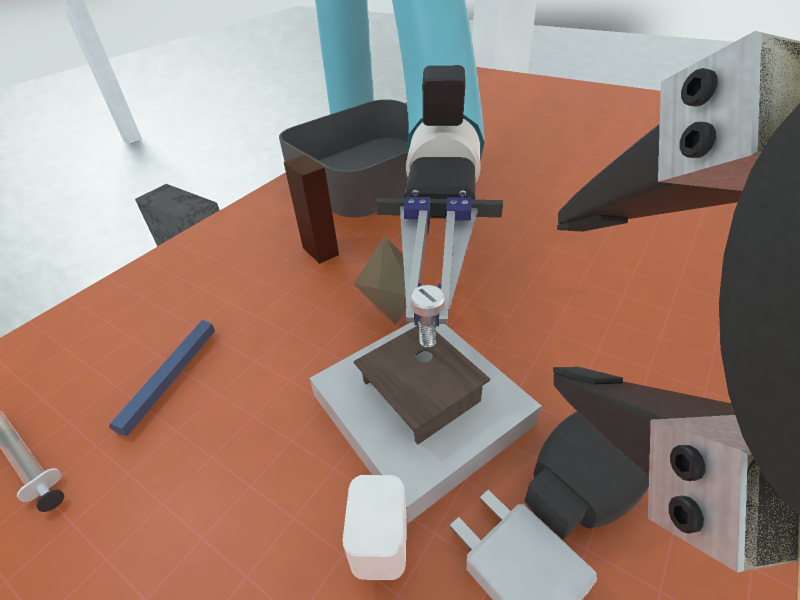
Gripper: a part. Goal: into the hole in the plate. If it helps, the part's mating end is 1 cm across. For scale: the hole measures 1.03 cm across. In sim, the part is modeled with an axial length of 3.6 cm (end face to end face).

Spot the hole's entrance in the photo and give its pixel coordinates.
(424, 354)
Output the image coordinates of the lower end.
(427, 341)
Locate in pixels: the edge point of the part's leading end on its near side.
(427, 347)
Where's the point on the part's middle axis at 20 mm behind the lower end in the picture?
(427, 317)
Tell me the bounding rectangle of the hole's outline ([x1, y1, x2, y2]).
[415, 348, 432, 361]
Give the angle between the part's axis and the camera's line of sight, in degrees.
43
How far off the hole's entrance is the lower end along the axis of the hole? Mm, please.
11.4 mm
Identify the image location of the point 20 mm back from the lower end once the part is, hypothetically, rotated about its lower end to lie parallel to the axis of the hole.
(427, 317)
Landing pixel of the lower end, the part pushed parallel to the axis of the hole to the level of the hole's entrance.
(427, 354)
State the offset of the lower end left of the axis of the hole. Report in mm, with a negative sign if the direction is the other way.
-2.3
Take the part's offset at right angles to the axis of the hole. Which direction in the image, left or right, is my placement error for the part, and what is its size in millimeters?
Right, 2.3 mm
